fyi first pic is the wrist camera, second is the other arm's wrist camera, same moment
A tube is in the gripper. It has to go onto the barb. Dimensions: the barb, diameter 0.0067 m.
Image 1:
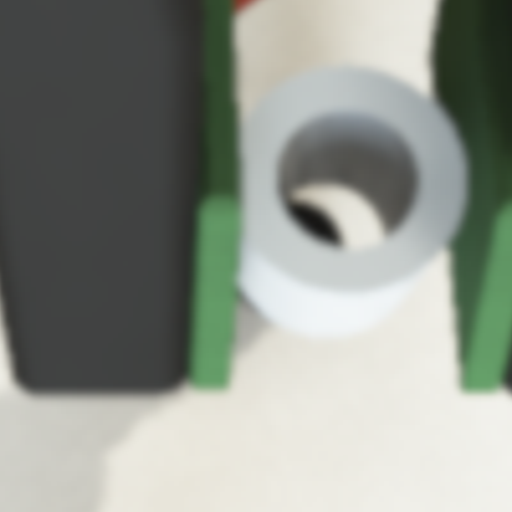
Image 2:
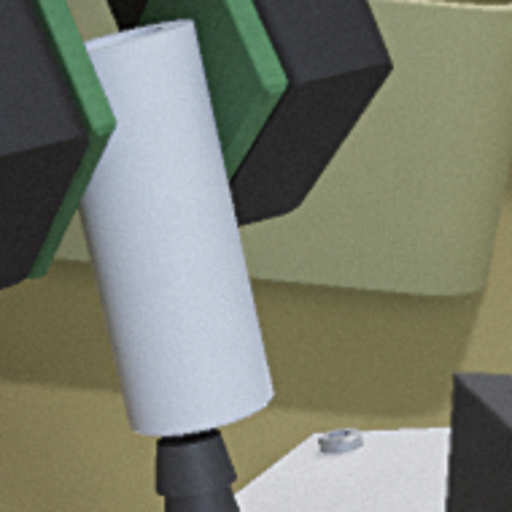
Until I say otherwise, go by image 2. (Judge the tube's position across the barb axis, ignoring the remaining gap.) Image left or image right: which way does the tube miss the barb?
Image right
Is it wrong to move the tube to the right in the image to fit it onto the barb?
Yes
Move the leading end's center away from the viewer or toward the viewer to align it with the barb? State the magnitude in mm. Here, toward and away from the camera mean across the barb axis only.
0.5 mm toward
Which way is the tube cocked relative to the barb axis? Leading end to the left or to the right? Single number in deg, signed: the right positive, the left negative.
3
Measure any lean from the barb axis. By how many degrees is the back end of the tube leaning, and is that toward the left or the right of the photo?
3°, toward the left.
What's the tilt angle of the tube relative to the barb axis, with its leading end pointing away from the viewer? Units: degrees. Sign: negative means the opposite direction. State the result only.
1
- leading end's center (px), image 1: x=324, y=242
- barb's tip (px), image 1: x=297, y=243
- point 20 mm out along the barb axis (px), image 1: x=326, y=204
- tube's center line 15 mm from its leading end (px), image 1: x=335, y=213
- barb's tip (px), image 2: x=187, y=437
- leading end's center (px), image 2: x=201, y=412
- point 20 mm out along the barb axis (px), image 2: x=143, y=189
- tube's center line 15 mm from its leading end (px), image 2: x=160, y=229
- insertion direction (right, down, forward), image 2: [0.19, 0.95, 0.26]
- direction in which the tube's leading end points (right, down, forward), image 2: [0.24, 0.93, 0.27]
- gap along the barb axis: 1.7 mm
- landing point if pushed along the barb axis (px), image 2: x=205, y=432
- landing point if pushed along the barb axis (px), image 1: x=322, y=245
